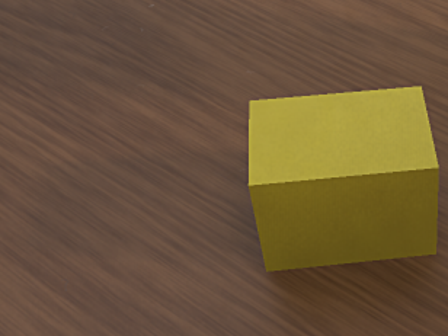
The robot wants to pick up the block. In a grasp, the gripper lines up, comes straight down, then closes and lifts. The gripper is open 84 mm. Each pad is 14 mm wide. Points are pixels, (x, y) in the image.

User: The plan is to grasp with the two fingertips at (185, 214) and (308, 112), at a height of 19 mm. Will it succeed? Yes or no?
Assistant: No
